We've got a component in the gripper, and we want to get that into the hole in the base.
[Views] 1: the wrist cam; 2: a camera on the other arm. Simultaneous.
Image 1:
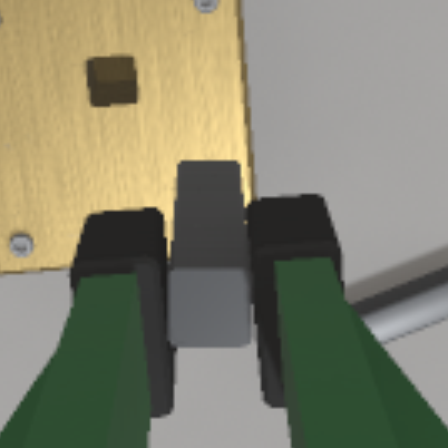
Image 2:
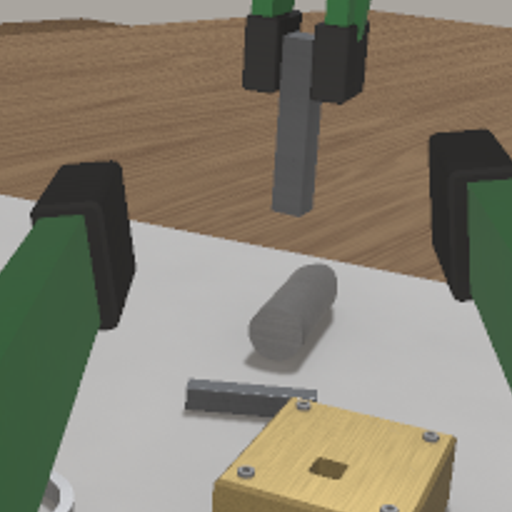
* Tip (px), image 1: [208, 191]
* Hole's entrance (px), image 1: [112, 81]
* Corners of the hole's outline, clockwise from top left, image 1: [83, 58], [134, 53], [139, 103], [90, 108]
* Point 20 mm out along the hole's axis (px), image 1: [106, 113]
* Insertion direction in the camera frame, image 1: [-0.03, -0.38, 0.93]
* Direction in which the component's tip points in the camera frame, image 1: [0.00, -0.34, 0.94]
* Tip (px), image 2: [292, 209]
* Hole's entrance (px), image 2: [328, 468]
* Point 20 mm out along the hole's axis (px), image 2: [335, 389]
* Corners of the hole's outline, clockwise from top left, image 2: [318, 456], [350, 464], [339, 480], [306, 472]
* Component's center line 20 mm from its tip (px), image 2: [298, 120]
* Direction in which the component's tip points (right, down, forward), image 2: [-0.07, 0.94, 0.33]
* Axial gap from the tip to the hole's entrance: 60 mm
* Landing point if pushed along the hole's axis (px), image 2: [273, 453]
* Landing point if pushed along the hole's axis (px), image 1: [198, 74]

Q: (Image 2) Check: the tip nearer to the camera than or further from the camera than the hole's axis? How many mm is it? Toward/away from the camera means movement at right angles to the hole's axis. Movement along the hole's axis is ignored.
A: Further, 4 mm

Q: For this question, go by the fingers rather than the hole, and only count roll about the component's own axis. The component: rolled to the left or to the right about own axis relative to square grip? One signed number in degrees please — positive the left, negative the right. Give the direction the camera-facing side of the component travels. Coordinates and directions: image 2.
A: 5.0

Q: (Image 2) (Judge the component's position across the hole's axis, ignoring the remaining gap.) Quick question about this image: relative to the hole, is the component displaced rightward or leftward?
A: It's displaced leftward.

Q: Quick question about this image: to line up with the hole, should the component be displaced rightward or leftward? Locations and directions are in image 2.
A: It should be displaced rightward.

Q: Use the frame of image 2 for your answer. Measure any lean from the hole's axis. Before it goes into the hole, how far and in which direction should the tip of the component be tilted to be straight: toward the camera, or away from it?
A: 2.8° toward the camera

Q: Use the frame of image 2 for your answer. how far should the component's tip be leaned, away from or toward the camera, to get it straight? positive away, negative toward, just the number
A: -2.8°

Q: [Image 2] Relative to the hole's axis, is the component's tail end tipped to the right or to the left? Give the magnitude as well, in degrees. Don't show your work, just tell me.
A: Right, 0.2°

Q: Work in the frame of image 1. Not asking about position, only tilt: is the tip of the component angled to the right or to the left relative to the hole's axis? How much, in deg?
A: Right, 1.3°

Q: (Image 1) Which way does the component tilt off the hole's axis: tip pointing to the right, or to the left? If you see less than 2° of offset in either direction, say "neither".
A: neither
